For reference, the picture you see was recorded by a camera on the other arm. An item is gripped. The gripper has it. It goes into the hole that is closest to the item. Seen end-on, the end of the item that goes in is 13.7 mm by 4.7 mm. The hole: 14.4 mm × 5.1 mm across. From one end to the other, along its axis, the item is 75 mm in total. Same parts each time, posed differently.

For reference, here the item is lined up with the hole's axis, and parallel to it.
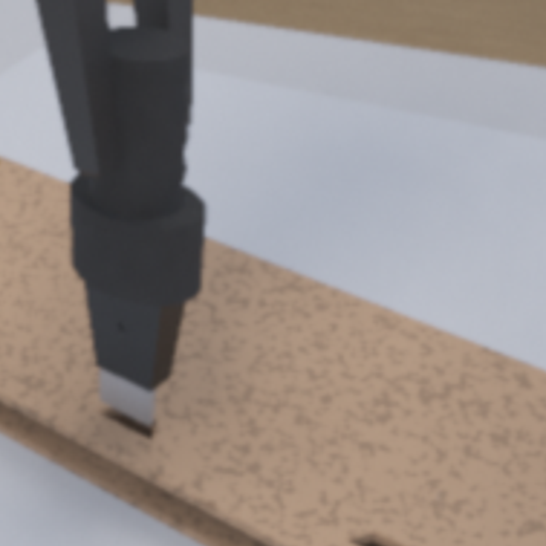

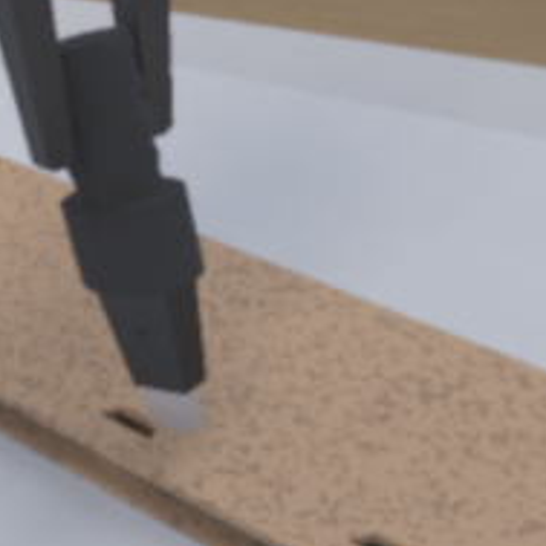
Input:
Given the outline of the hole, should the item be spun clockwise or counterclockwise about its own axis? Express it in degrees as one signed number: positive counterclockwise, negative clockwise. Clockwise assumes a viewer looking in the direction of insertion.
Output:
4.0
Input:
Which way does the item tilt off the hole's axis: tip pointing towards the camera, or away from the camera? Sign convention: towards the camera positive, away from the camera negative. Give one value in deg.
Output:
10.9
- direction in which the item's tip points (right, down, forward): [0.26, 0.84, 0.48]

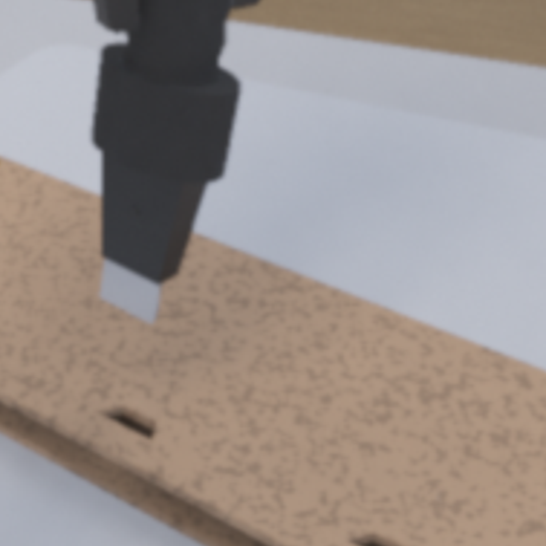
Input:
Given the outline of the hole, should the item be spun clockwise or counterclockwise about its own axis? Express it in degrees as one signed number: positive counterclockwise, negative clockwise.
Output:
0.0
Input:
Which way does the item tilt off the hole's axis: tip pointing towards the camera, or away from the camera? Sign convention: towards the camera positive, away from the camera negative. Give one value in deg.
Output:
2.9
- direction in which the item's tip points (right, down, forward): [-0.11, 0.77, 0.63]

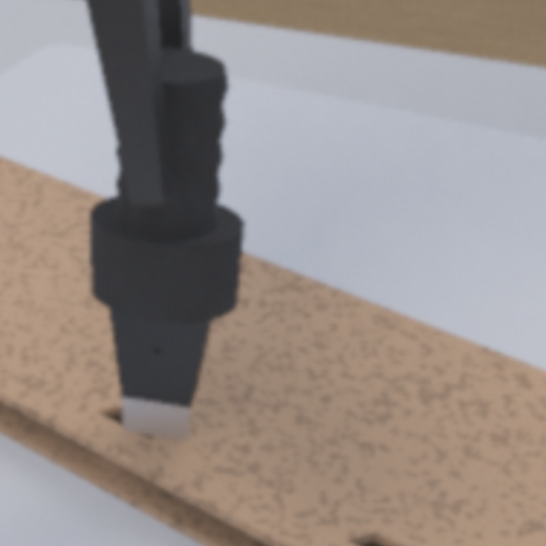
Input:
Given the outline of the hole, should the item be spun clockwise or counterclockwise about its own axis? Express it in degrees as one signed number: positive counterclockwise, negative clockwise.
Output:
-24.7
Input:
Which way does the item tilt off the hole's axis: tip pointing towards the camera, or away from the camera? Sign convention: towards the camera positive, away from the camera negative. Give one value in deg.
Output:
0.0
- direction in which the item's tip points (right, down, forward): [0.01, 0.75, 0.66]
